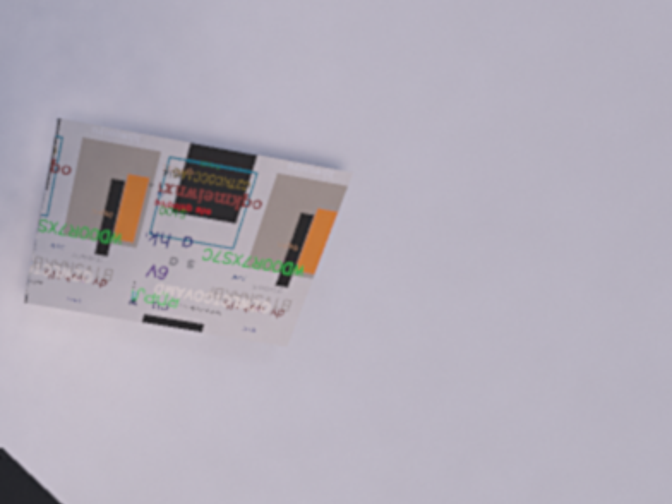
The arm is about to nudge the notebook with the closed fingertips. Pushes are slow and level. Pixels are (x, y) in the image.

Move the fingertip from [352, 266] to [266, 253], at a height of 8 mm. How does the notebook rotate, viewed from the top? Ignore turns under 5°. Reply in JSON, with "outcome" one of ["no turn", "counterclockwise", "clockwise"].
{"outcome": "no turn"}
